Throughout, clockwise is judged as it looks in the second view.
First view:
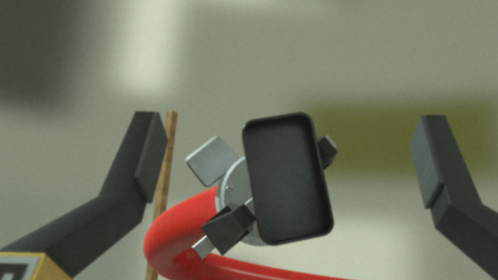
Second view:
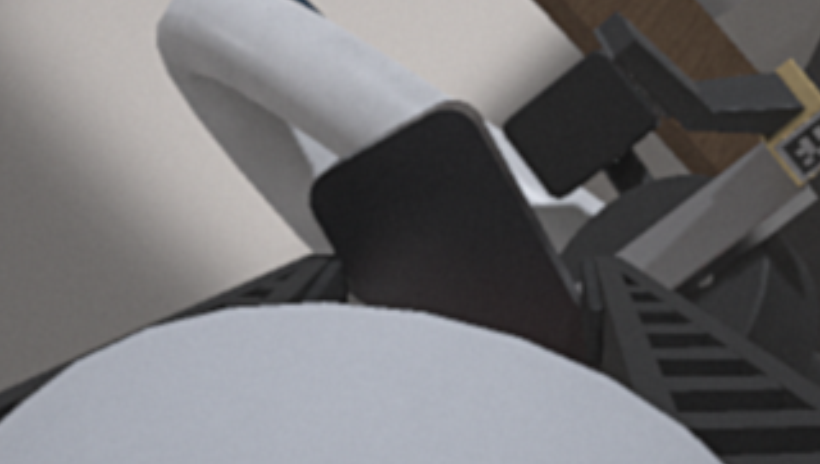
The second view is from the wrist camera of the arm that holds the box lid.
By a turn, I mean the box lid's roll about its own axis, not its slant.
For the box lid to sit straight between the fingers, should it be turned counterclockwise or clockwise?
clockwise
